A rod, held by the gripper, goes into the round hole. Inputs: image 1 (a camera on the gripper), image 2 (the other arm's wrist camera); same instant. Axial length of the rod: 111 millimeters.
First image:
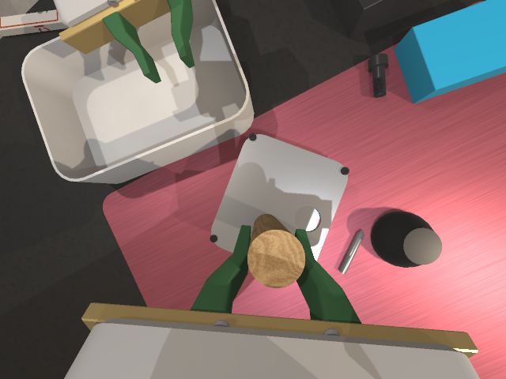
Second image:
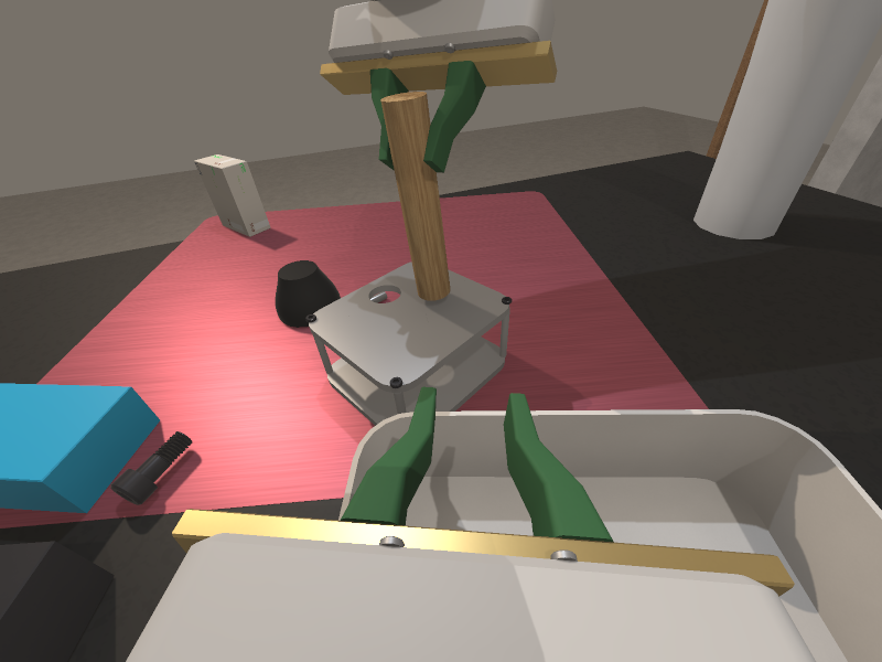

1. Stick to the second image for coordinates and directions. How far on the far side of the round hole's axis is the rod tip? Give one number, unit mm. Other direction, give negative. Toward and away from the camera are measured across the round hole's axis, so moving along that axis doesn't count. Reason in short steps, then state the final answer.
Tip at x=434, y=290, round hole at x=384, y=293
Gap along the axis ≈ 5.9 mm
Pushed straight in, it lands at x=434, y=298
Its miss has a component of 10.4 px closer to the camera
Scale that way ≈ 0.83 px/mm
Offset = 10.4 / 0.83 = 12.5 mm
Answer: -12.5

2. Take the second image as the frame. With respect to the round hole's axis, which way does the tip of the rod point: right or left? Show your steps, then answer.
Tip at x=434, y=290
50 mm back along its center line: x=422, y=219
If it were straight, that would be at x=428, y=218
The difference has a component of 5.6 px left
At about 1.73 px/mm, that's 5.6 / 1.73 = 3.2 mm
Its back end leans asin(3.2 / 50) = 4° that way, so its tip points right
Answer: right
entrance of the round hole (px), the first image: x=307, y=219
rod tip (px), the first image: x=266, y=226
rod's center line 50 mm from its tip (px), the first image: x=269, y=235
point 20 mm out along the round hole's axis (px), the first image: x=311, y=222
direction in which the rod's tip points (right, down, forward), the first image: [0.02, 0.05, 1.00]
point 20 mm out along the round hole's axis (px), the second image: x=380, y=268
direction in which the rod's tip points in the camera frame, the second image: [0.12, 0.75, 0.65]
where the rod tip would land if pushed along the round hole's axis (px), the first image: x=266, y=225

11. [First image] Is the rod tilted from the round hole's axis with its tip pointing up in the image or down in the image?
down

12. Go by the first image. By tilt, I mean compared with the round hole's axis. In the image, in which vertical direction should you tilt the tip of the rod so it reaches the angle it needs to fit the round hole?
Up
